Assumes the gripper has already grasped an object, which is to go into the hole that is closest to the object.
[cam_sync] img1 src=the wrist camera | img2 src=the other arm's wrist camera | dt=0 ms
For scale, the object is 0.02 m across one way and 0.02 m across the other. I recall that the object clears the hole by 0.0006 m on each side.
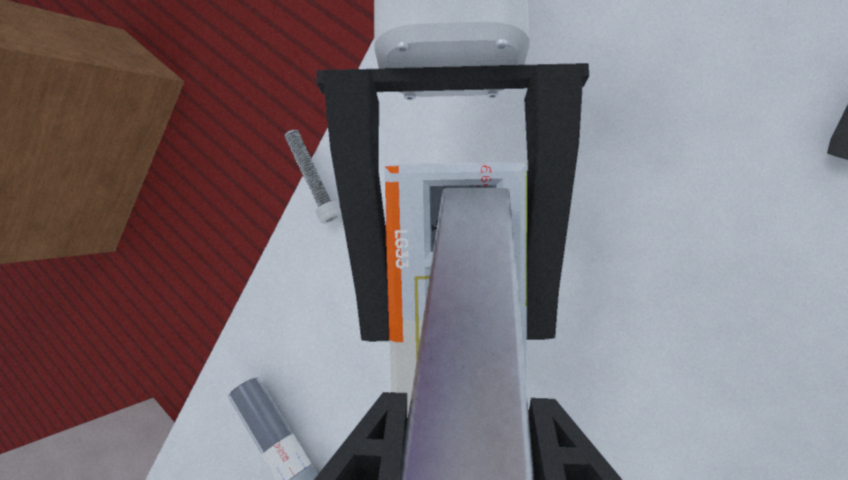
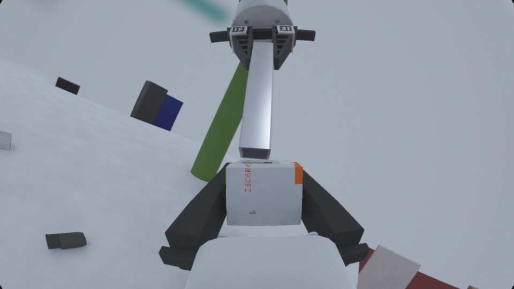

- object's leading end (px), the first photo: (475, 218)
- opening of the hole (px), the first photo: (463, 219)
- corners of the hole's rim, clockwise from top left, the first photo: (429, 186), (497, 185), (497, 251), (430, 253)
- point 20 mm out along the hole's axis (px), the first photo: (466, 227)
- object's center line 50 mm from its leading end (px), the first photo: (472, 316)
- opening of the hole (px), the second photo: (260, 162)
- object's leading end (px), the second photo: (254, 153)
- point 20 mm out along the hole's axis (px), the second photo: (260, 132)
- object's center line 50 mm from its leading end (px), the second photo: (259, 94)
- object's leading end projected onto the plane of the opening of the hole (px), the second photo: (254, 162)
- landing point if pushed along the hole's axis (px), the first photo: (474, 216)
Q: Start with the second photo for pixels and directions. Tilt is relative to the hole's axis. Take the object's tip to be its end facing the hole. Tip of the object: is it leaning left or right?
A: Left.
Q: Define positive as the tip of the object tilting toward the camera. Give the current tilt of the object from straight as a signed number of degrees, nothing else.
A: 21
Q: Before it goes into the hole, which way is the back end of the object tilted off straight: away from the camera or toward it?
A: The back end is tilted 21° away from the camera.
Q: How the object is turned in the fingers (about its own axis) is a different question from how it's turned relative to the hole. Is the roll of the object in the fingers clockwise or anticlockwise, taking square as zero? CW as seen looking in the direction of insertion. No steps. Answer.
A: anticlockwise
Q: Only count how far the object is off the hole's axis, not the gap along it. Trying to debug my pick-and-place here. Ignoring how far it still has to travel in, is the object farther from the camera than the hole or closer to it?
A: Closer
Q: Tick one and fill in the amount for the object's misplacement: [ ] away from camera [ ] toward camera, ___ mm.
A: Toward camera, 1 mm
